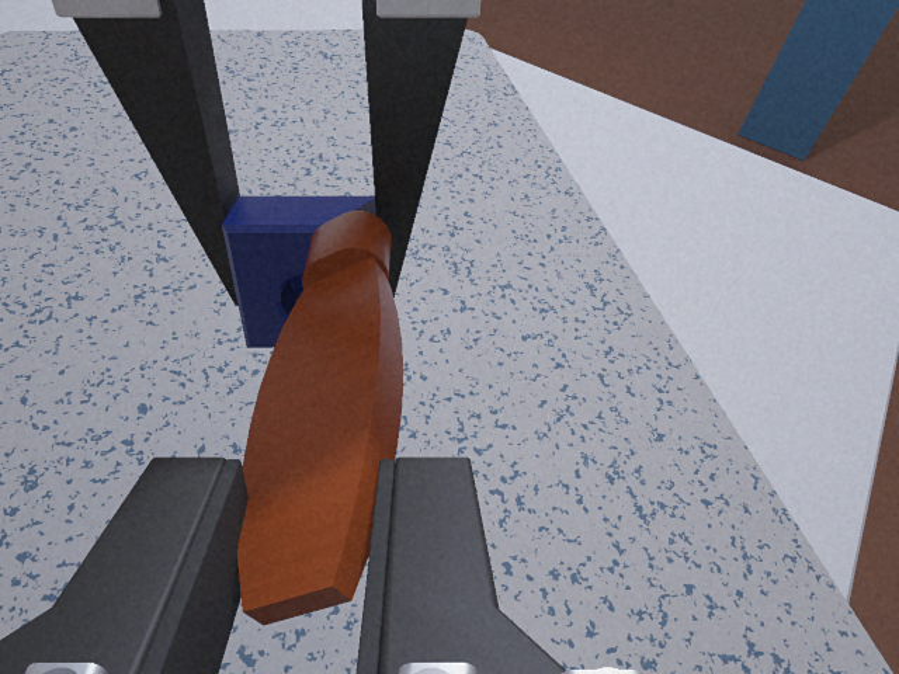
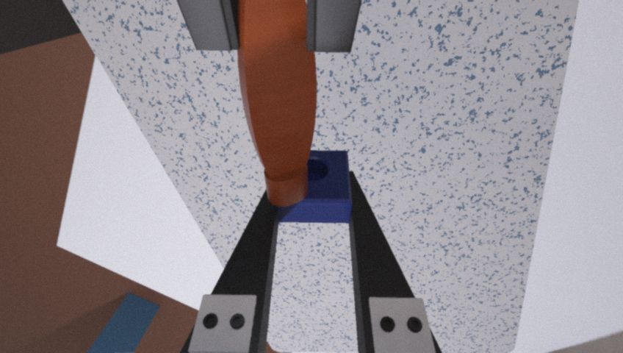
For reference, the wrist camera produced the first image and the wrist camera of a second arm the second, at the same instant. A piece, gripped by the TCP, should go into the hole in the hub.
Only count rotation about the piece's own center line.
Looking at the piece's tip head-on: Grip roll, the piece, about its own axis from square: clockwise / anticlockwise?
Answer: Clockwise
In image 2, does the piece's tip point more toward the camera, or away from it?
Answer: Away
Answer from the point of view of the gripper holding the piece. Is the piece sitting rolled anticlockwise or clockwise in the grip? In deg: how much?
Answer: Anticlockwise, 27 degrees
